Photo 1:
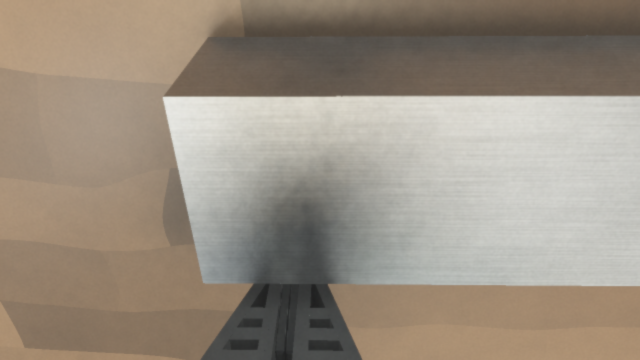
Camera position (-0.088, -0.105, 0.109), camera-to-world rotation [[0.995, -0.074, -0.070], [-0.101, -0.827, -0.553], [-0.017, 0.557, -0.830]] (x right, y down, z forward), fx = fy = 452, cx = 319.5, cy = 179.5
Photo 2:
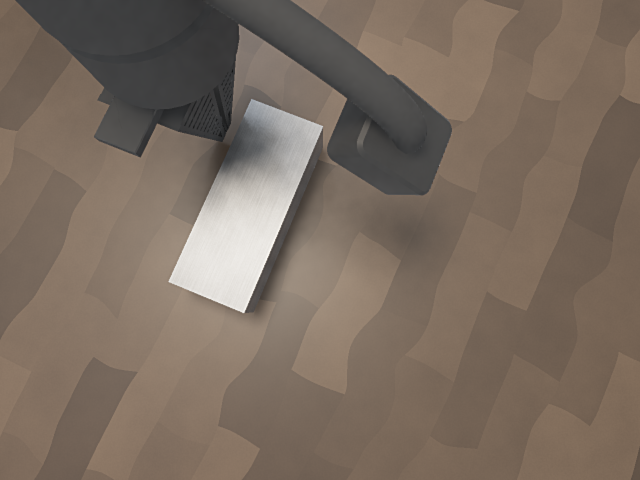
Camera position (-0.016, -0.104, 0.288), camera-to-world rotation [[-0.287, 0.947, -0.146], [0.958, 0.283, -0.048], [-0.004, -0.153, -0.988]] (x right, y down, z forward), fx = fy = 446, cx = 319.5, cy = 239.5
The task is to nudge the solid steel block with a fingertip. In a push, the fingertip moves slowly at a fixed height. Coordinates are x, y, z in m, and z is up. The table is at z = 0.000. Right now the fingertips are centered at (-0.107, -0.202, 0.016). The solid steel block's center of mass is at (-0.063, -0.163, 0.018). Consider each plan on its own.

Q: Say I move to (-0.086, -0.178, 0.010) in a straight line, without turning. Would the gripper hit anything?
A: Yes.

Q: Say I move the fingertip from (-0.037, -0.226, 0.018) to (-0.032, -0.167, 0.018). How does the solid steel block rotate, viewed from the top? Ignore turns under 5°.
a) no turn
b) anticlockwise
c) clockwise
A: b

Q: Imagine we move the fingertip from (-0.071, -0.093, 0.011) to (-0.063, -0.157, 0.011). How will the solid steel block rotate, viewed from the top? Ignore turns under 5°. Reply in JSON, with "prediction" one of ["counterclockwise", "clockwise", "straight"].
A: {"prediction": "straight"}

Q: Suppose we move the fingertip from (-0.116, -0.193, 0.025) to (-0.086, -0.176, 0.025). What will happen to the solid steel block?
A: It slides, and turns clockwise by about 10° (seen from above).

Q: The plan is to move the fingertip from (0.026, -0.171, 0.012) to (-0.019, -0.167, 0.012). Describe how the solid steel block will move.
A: It slides along with almost no turn.

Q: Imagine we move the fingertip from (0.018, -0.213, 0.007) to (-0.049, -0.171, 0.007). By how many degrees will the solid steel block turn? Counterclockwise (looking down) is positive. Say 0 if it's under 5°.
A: 16

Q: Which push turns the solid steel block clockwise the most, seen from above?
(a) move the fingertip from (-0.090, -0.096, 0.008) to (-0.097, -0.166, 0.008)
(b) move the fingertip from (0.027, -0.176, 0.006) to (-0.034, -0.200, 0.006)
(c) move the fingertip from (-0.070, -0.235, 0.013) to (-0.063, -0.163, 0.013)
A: (b)

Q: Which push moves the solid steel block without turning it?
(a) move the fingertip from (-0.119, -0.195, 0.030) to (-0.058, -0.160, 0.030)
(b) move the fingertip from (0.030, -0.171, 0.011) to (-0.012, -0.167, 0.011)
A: (b)

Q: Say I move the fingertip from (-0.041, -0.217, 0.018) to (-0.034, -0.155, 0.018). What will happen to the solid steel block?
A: It slides, and turns counterclockwise by about 35° (seen from above).

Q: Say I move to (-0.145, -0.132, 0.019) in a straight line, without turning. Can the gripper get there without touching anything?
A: No
